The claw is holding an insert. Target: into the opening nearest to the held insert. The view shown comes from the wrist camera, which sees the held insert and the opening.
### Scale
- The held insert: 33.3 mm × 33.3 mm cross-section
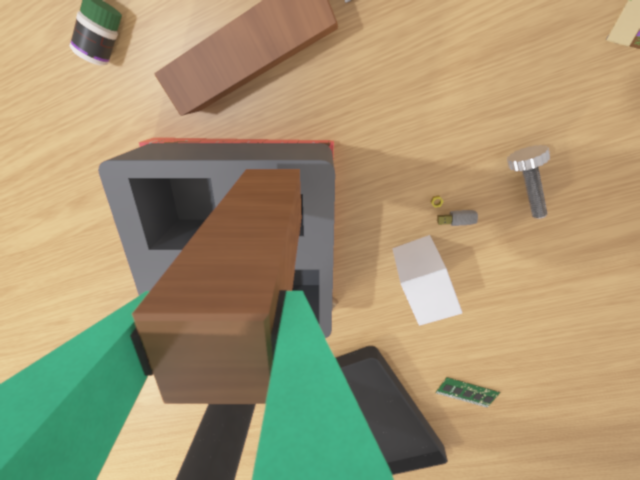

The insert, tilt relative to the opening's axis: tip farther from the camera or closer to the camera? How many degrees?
0°
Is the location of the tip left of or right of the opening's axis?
Left
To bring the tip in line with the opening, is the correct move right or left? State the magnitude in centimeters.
Right, 0.82 cm
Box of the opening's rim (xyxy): [255, 194, 303, 236]
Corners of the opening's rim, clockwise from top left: [255, 194], [302, 194], [303, 236], [259, 236]
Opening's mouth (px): [280, 216]
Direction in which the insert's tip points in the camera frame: [0.00, -0.46, 0.89]
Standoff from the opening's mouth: 2.19 cm
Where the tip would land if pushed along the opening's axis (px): [278, 183]
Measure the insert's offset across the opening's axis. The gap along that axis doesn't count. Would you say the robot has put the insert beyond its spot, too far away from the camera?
No
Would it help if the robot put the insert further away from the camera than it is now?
Yes
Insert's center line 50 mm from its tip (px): [262, 226]
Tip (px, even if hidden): [274, 193]
